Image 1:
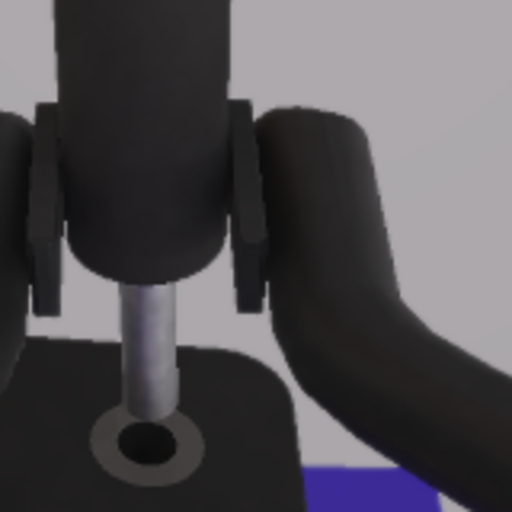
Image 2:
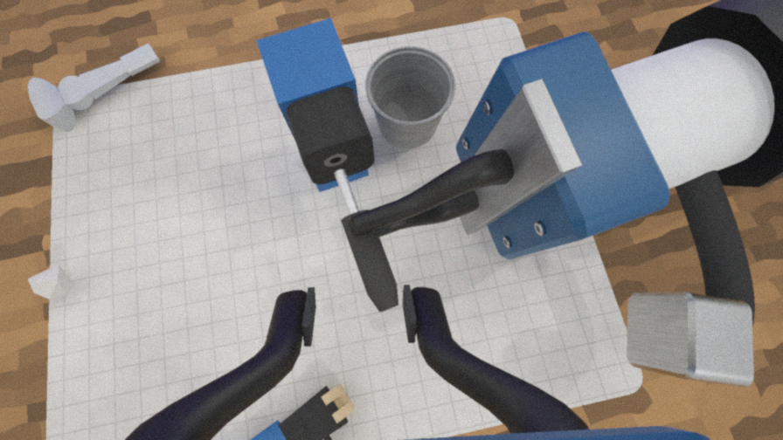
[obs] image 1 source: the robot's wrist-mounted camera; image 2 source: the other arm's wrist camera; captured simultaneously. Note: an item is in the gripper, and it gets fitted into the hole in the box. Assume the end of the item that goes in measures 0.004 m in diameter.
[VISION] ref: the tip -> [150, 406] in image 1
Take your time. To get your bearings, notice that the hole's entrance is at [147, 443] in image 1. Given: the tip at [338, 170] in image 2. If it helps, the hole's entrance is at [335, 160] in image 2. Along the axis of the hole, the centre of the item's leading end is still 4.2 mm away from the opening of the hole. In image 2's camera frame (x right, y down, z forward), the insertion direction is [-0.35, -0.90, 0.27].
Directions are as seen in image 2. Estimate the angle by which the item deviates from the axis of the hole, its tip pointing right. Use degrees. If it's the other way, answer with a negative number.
0
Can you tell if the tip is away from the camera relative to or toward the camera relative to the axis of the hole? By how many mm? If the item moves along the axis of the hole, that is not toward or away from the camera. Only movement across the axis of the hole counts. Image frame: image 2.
0.2 mm away
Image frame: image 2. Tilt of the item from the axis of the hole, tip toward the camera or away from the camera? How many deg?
7° toward
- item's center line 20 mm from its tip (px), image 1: [145, 208]
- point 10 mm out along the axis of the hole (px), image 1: [160, 355]
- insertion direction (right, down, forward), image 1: [-0.14, 0.88, 0.46]
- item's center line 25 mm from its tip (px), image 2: [361, 233]
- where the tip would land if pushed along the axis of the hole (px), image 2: [335, 160]
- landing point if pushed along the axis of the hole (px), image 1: [145, 442]
